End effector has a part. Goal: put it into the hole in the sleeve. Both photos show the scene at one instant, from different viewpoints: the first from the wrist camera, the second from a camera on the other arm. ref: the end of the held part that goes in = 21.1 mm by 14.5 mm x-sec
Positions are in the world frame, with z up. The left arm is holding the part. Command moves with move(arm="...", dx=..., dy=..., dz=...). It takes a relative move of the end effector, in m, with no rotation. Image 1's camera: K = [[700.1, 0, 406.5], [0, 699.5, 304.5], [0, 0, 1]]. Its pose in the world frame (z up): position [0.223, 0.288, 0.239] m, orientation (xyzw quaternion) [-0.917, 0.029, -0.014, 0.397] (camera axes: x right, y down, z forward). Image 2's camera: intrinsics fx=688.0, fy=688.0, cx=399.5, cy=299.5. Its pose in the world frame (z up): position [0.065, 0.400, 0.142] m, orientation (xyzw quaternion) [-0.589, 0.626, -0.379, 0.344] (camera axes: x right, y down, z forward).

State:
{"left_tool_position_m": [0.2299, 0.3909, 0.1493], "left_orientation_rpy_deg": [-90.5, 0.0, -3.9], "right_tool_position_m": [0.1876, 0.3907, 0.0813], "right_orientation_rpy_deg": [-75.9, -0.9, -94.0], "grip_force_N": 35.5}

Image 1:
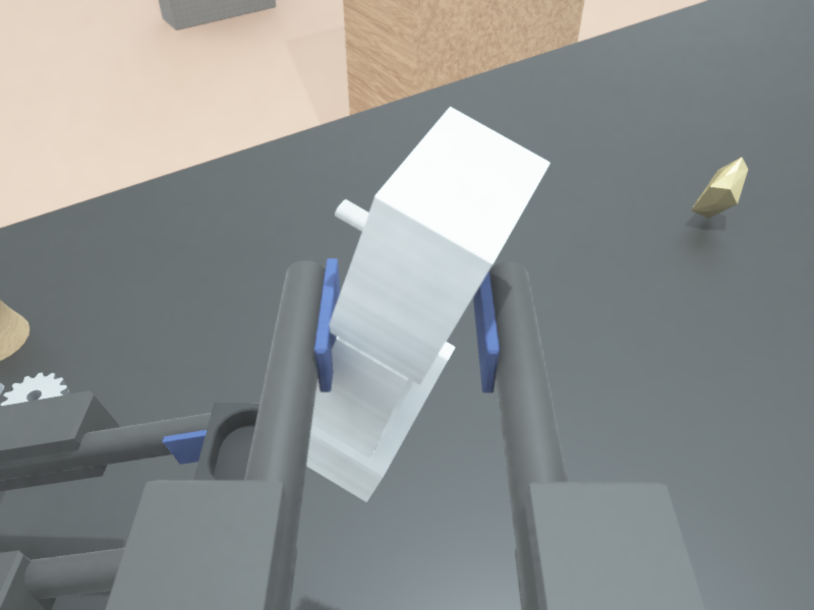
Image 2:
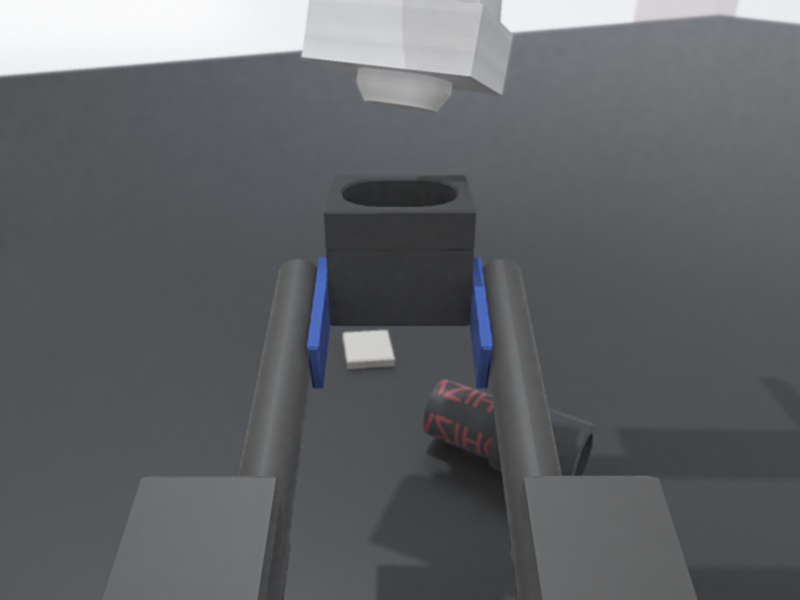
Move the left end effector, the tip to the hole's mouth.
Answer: move(arm="left", dx=-0.0264, dy=0.0018, dz=-0.0101)
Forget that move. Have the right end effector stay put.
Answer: move(arm="right", dx=0.0000, dy=0.0000, dz=0.0000)
